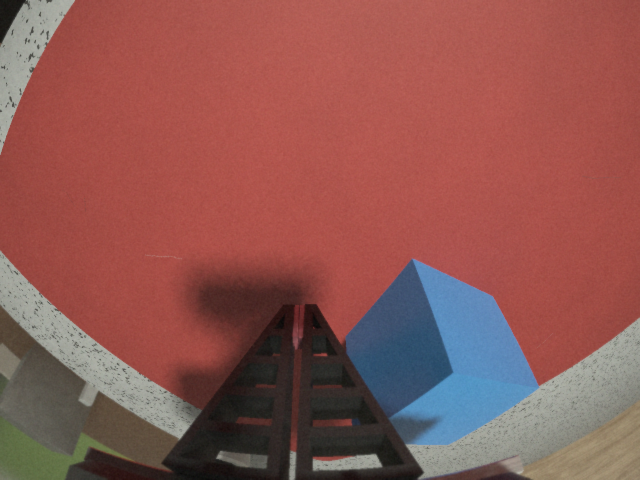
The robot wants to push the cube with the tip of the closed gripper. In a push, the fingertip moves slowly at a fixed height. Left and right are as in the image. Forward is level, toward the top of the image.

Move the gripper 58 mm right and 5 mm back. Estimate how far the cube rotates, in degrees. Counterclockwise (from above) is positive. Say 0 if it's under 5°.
-38

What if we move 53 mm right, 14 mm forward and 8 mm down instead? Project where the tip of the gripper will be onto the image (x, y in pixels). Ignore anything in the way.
(430, 269)

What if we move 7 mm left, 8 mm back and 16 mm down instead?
(286, 297)

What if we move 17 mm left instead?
(259, 310)

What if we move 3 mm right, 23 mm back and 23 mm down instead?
(309, 309)

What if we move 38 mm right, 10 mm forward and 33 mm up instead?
(416, 362)

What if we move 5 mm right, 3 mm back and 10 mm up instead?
(312, 334)
